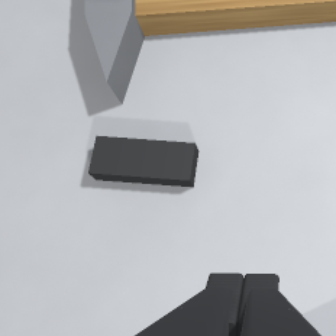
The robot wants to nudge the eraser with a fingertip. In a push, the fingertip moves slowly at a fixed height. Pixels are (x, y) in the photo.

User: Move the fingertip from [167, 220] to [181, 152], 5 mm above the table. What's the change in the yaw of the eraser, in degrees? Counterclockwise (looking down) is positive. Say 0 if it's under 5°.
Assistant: 35
